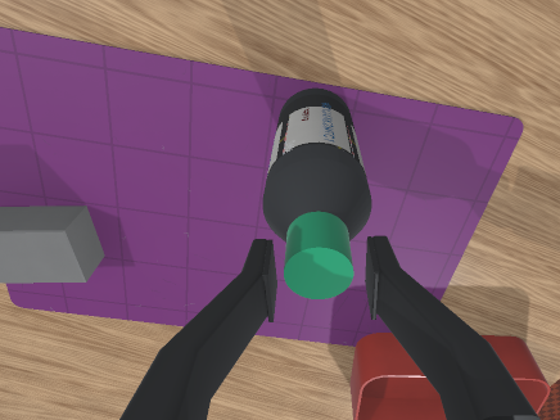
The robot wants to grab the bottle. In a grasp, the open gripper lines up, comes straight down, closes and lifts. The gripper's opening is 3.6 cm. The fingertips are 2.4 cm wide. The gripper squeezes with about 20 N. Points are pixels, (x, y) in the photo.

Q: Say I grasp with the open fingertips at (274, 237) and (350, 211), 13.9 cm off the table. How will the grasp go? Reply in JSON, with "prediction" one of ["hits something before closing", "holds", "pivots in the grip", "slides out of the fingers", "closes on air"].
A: {"prediction": "holds"}
